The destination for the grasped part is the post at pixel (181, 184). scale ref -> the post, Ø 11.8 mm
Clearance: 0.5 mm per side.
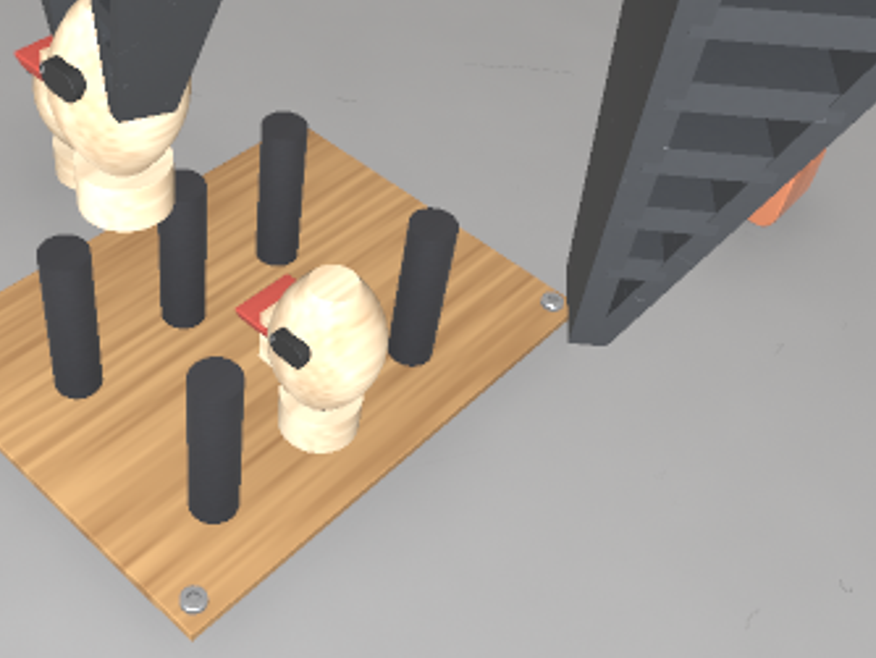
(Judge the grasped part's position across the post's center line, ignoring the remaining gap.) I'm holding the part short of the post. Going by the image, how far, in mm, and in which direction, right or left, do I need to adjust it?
12 mm, right
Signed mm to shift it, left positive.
-12 mm
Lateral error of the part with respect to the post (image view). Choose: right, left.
Left
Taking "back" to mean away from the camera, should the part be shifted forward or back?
back
